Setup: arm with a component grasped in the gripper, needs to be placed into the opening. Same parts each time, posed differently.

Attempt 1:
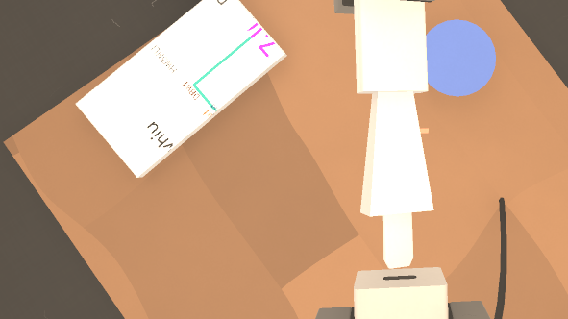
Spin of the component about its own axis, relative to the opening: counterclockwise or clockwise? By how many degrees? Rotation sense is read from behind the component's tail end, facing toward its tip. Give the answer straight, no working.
20° counterclockwise
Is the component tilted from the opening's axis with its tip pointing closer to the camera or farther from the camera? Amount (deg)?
0°
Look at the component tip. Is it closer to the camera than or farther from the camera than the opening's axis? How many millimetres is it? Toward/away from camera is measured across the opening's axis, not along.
0.0 mm
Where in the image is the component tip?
[399, 266]
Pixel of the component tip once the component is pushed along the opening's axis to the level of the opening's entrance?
[399, 277]
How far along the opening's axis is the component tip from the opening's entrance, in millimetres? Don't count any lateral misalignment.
2.3 mm

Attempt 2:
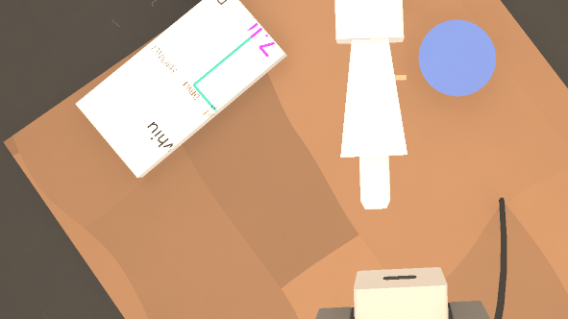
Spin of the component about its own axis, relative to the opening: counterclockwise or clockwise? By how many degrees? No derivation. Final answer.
2° counterclockwise
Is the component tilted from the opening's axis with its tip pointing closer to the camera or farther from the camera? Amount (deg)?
0°
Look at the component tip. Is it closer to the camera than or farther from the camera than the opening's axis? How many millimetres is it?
3.2 mm farther
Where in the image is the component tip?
[375, 208]
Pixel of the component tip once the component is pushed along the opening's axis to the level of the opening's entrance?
[378, 274]
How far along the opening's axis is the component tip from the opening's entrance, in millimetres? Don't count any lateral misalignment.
14.2 mm

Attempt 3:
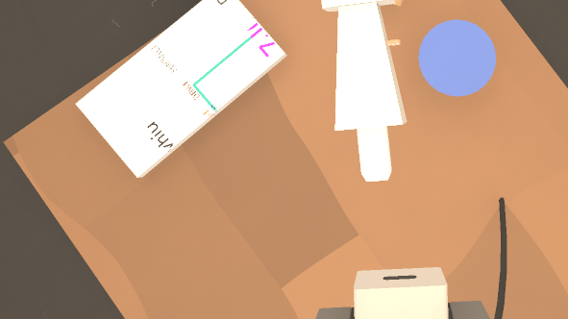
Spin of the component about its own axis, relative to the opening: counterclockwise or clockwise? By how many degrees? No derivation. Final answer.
10° clockwise
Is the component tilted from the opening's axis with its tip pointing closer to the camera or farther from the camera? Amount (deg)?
5° farther
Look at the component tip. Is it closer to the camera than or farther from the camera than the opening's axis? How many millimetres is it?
0.4 mm closer
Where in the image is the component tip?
[377, 180]
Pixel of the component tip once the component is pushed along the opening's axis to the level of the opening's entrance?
[380, 279]
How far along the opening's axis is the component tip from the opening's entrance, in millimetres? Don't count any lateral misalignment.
20.6 mm

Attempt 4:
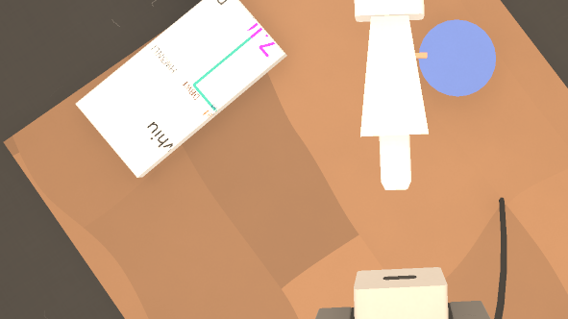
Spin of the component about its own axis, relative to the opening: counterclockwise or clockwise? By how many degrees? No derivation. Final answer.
0°
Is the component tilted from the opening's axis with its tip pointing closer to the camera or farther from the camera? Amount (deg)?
0°
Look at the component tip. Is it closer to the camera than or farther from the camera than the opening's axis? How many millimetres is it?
0.0 mm
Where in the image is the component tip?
[396, 189]
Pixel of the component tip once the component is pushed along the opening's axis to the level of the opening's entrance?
[399, 277]
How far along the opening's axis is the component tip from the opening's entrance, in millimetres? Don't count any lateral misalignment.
18.4 mm

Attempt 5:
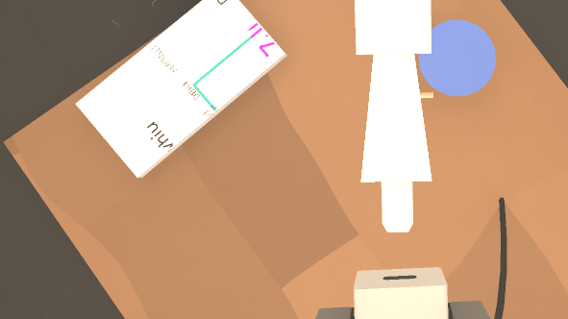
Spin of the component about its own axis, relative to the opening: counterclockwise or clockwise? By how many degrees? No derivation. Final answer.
3° clockwise
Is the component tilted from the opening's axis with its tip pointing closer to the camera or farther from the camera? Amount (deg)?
11° farther
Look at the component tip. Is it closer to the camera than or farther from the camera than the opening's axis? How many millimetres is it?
1.3 mm closer
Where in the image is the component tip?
[398, 230]
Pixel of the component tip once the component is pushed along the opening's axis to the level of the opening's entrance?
[399, 279]
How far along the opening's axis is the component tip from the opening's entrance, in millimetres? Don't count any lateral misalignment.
10.0 mm

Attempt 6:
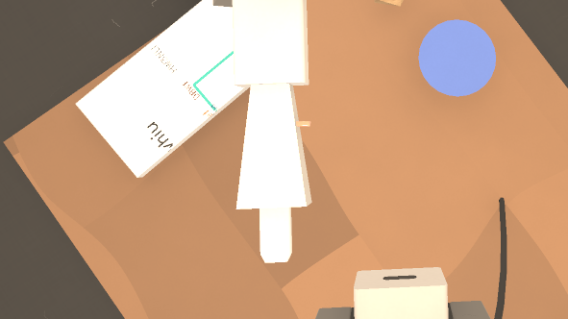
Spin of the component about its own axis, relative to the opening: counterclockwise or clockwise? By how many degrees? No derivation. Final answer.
1° clockwise
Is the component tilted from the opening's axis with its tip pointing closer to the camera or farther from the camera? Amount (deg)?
0°
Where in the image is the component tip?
[276, 261]
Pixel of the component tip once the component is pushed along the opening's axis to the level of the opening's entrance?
[277, 284]
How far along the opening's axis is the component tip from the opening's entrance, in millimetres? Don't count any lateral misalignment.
4.7 mm

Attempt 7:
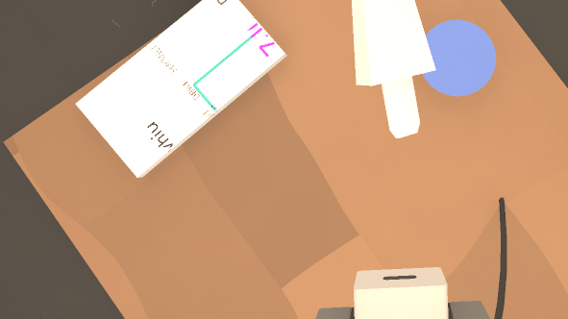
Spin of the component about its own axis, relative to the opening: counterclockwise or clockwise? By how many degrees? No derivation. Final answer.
27° counterclockwise
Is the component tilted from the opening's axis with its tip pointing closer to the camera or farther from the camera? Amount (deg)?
13° farther
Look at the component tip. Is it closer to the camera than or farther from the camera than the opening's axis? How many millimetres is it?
8.8 mm closer
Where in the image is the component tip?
[406, 135]
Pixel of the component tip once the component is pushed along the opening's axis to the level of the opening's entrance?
[412, 289]
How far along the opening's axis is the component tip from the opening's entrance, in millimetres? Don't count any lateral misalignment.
30.0 mm

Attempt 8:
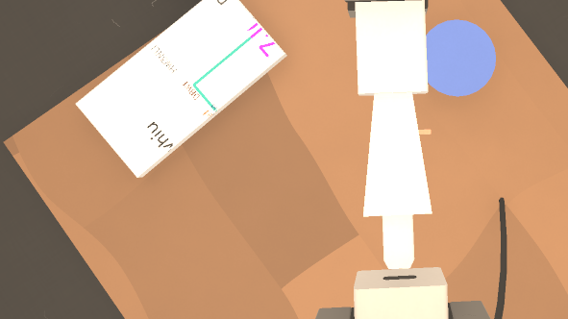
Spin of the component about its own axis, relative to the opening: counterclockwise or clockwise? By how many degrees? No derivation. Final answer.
0°
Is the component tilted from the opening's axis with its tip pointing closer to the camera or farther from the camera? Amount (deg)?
0°
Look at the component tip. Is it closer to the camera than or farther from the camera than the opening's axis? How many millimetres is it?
0.0 mm
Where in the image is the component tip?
[399, 267]
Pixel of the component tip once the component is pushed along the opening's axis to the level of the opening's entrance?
[399, 277]
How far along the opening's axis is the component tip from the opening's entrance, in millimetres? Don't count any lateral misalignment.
2.0 mm
